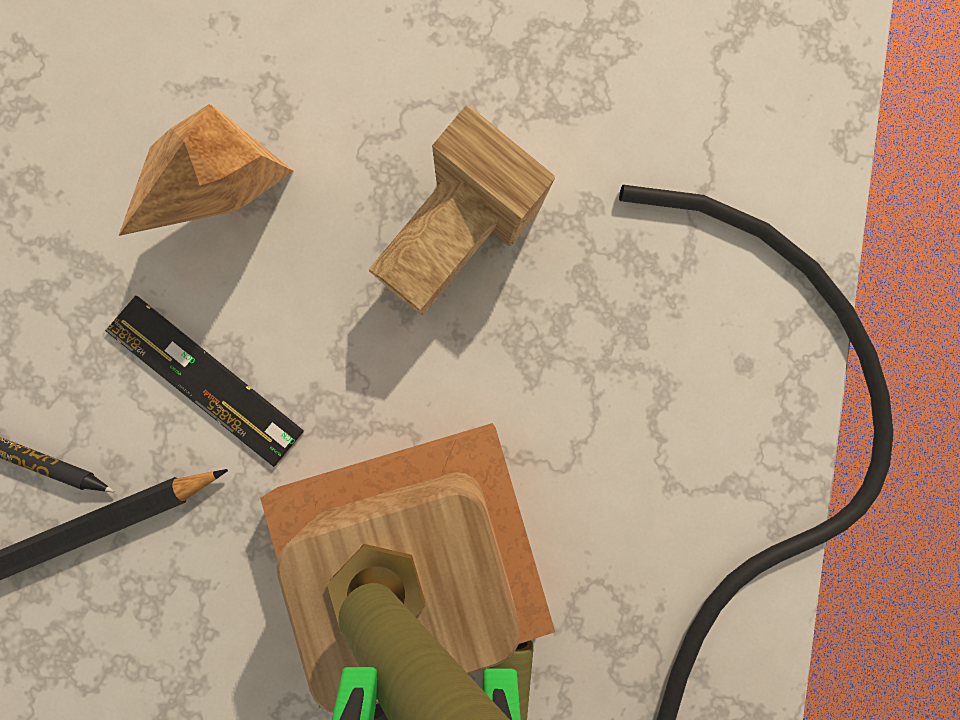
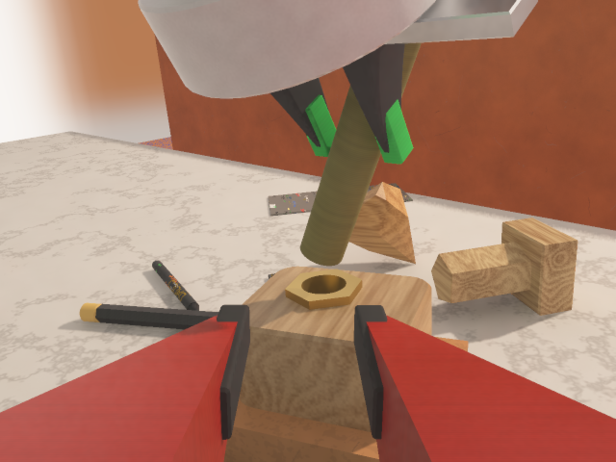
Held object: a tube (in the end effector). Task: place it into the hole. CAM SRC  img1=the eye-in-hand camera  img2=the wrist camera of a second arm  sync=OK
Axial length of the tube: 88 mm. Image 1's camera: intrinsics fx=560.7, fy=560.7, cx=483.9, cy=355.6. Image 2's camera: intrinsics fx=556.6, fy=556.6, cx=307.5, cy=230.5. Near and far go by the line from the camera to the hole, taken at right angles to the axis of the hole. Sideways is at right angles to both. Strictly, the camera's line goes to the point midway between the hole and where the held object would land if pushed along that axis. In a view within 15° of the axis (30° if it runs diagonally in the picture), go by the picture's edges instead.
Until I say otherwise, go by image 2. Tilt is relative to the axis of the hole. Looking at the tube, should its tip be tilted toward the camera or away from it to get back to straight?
toward

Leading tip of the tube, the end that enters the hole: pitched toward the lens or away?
Away

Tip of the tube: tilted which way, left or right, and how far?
19° to the left
